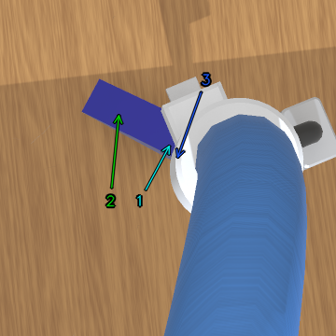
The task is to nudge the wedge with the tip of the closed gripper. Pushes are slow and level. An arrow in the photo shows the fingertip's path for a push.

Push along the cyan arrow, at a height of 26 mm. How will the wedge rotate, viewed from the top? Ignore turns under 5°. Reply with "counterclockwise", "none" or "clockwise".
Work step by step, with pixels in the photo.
The push goes from (145, 189) to (169, 146).
In the photo, it goes mostly up.
The center of mass is at (148, 125).
The push's line passes right of the center of mass.
Pushing up, right of the center of mass, turns it counterclockwise.
Answer: counterclockwise
